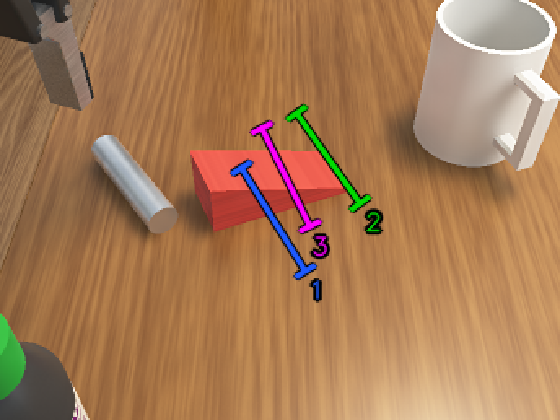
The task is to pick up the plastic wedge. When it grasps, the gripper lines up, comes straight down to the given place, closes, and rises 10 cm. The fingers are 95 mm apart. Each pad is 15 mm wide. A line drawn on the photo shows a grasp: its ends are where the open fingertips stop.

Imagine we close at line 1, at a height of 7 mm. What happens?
It's held firmly, and lifts cleanly.
